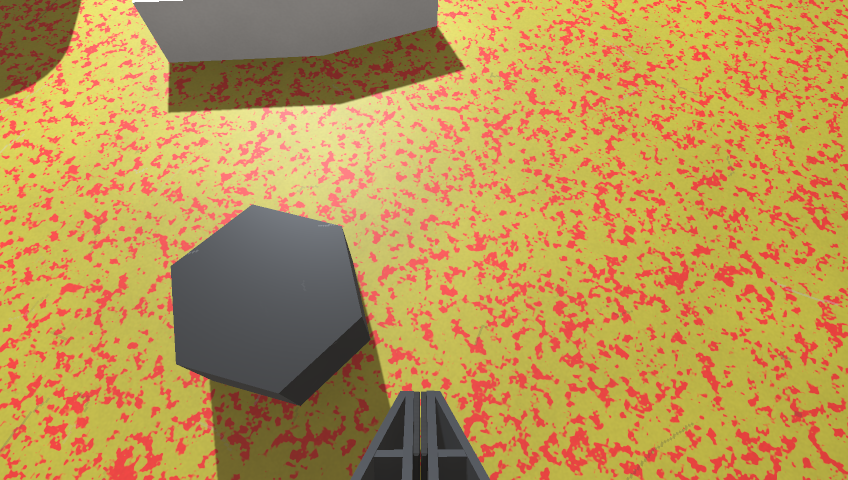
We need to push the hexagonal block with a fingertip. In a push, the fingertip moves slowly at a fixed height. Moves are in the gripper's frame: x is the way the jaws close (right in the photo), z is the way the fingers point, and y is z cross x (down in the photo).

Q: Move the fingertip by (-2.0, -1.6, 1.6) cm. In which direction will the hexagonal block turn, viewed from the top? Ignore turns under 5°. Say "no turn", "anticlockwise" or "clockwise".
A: anticlockwise

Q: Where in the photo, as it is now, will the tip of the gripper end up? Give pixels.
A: (335, 316)
